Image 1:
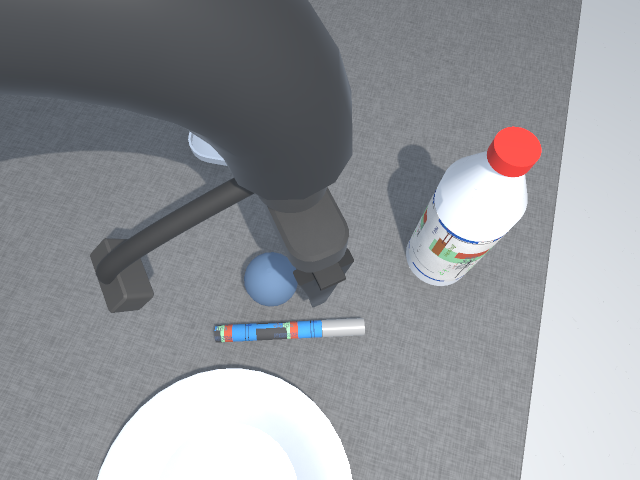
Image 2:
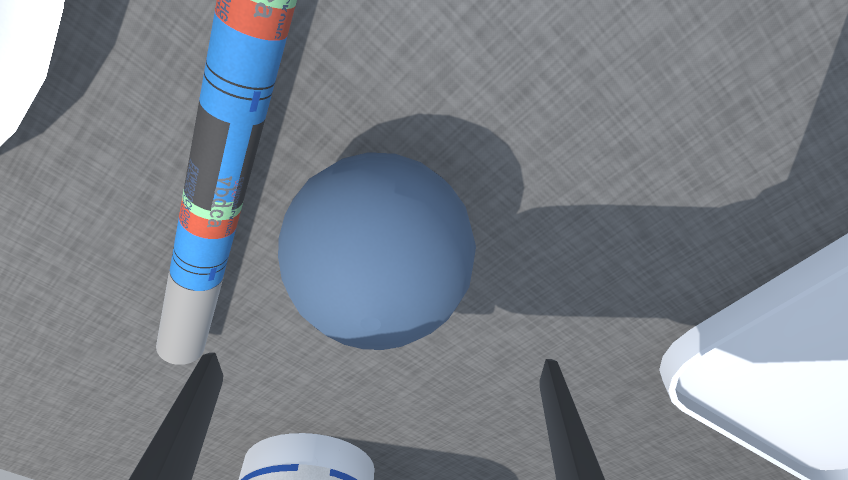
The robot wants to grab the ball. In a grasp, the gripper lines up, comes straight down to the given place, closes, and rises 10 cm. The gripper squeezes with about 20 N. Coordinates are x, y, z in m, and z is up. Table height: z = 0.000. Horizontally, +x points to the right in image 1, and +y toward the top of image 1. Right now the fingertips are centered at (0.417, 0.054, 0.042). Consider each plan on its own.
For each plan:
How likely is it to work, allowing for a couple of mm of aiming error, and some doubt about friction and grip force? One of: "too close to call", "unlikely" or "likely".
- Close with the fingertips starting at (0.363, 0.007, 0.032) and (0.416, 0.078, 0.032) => likely
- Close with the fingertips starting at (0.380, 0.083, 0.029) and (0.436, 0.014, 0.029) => too close to call
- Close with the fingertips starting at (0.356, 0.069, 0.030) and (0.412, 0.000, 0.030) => likely
